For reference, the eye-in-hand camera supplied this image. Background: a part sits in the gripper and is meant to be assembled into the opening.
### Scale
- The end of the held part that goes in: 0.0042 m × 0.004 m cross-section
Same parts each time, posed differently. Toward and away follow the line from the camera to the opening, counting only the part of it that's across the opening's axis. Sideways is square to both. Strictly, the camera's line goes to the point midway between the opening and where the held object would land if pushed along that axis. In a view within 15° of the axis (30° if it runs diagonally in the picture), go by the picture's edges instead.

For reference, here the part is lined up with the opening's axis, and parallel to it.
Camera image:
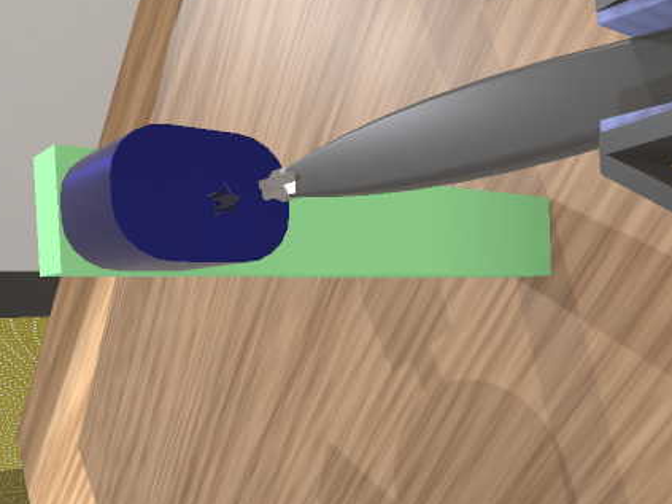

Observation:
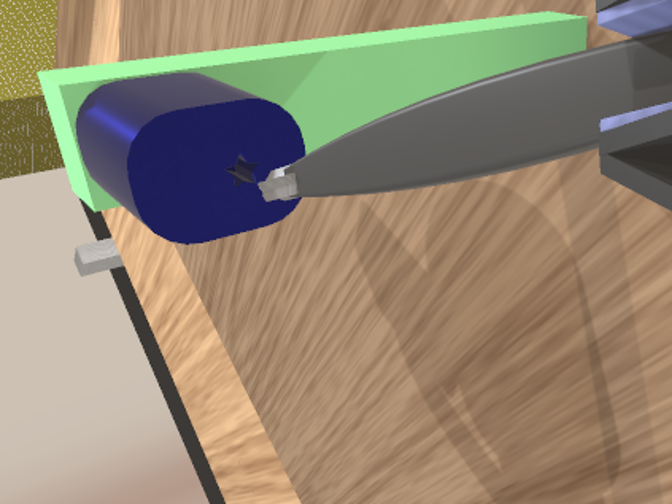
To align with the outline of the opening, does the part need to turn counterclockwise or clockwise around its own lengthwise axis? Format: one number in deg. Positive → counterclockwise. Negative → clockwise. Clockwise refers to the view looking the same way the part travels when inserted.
11

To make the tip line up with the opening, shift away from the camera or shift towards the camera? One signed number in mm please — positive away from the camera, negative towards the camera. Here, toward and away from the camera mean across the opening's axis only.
2

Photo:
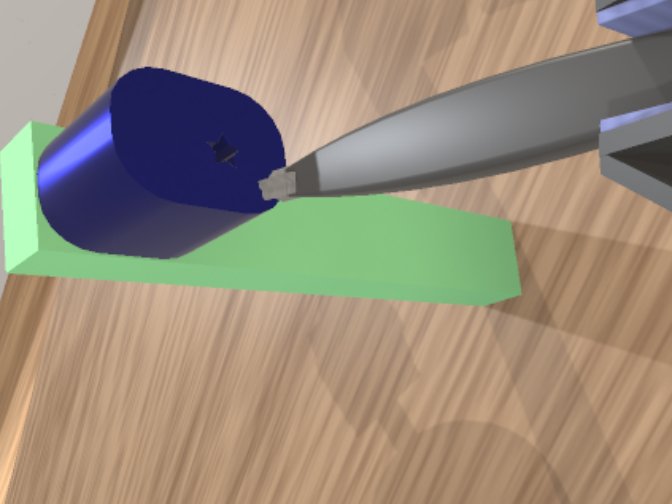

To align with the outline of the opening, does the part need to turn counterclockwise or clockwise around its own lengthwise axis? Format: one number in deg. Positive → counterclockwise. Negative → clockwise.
-3

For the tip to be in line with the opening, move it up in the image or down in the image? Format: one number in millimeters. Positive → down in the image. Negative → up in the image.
-7

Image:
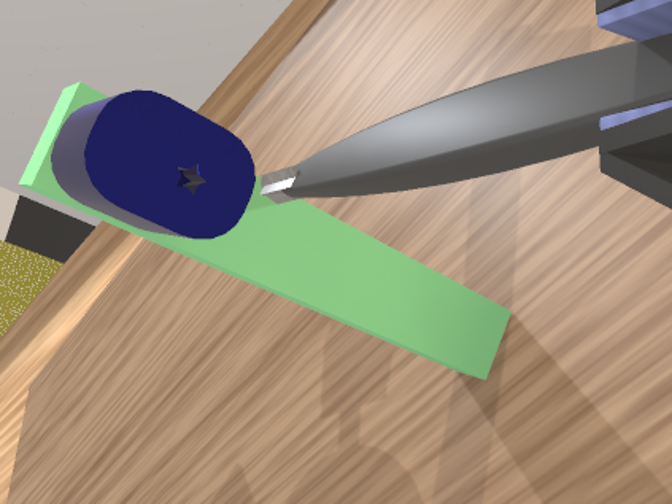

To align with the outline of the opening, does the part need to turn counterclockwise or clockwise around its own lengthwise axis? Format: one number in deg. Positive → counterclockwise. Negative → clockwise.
2

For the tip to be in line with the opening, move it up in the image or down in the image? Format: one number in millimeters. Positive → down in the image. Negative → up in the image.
-2

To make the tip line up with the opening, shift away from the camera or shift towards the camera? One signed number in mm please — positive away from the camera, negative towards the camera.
0

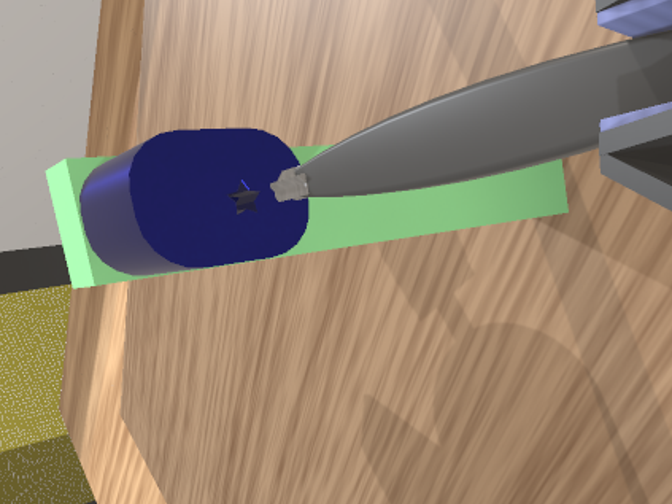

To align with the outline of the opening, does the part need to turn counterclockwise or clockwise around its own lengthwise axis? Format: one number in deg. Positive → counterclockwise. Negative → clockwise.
0

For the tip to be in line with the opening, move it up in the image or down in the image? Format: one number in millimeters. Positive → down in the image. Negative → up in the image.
0

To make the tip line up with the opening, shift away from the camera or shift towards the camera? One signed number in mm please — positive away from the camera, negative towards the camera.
0

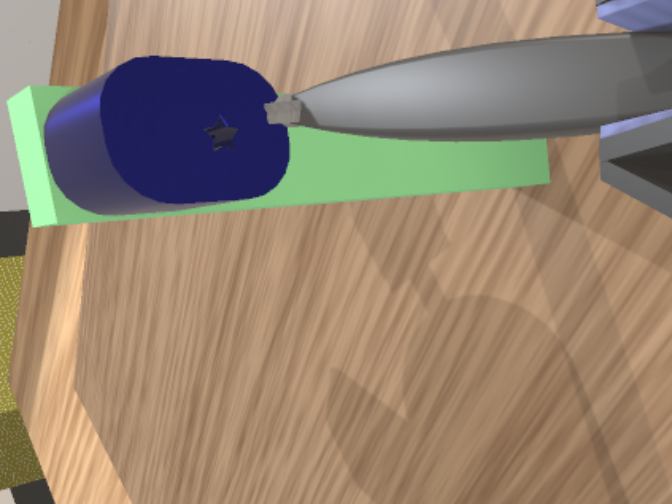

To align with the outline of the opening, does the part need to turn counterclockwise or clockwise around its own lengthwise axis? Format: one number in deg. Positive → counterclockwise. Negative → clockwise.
10

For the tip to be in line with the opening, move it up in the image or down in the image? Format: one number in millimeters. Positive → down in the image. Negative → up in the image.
1

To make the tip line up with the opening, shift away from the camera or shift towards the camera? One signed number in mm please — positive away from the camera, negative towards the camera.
-4

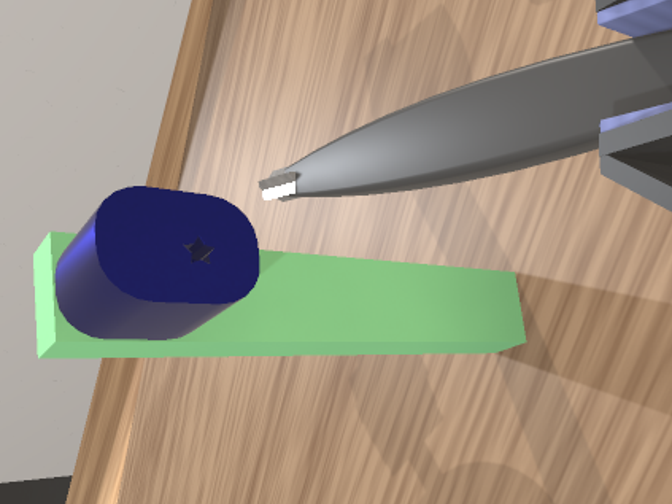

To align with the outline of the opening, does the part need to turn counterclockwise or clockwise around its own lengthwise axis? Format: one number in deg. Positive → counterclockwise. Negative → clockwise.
-3

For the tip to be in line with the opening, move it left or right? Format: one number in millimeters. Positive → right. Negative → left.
2

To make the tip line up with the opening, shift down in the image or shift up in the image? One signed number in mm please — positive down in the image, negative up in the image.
-2
